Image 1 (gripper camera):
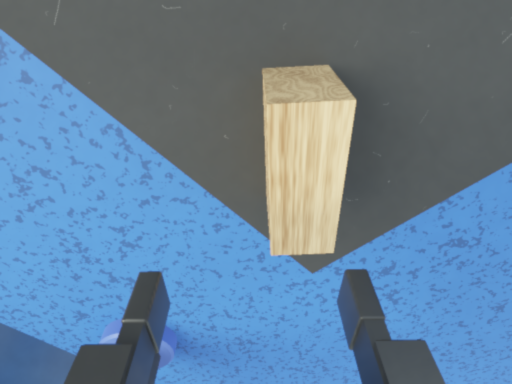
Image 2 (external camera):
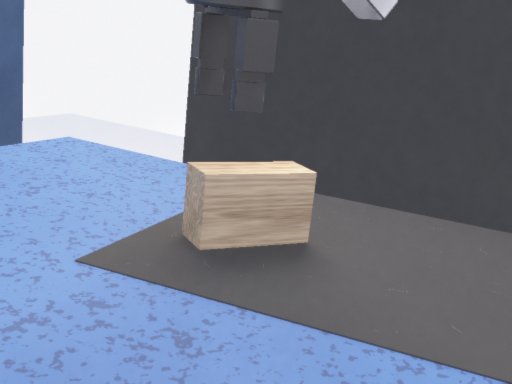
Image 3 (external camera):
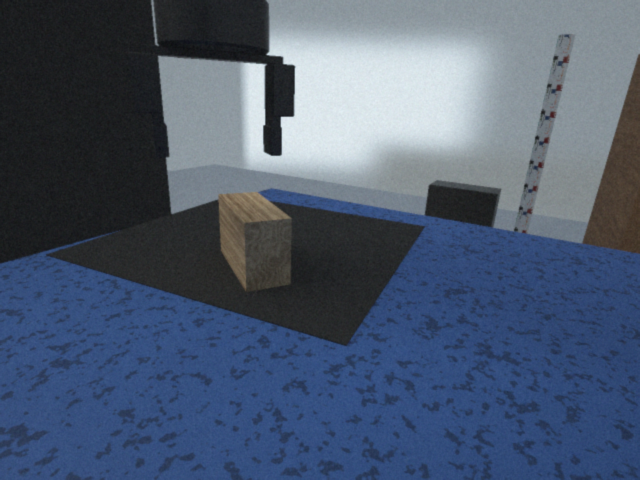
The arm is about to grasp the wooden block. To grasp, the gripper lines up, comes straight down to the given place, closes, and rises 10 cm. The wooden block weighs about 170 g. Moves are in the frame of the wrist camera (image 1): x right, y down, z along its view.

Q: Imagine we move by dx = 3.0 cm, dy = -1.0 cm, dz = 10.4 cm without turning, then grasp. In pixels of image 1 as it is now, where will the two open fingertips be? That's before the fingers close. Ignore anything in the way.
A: [241, 235] and [341, 234]

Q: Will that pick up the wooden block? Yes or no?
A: No

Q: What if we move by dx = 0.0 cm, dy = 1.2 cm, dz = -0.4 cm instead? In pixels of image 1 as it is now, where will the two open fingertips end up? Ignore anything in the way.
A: [164, 316] and [342, 314]

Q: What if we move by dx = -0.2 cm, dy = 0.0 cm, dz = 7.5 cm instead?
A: [194, 255] and [308, 253]

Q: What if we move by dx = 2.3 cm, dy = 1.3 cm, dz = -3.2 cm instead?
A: [203, 353] and [427, 350]

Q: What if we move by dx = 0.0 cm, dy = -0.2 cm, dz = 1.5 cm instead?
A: [175, 275] and [331, 273]
